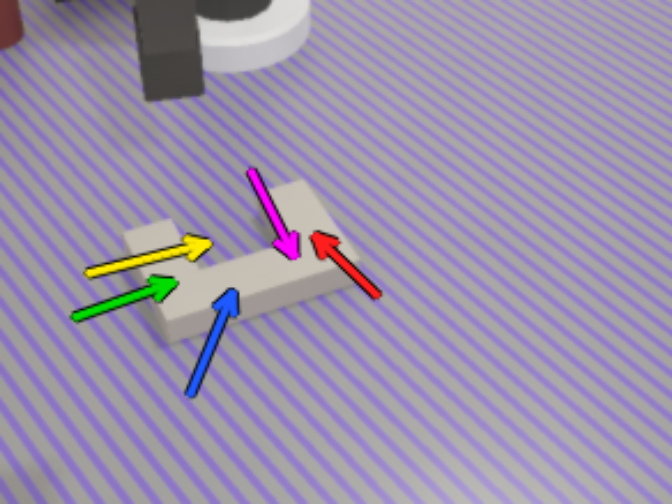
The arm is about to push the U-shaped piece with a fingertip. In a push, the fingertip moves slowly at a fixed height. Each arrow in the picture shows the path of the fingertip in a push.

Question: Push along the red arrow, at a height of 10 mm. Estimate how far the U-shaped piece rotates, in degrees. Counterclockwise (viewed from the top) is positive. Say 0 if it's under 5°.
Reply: 30
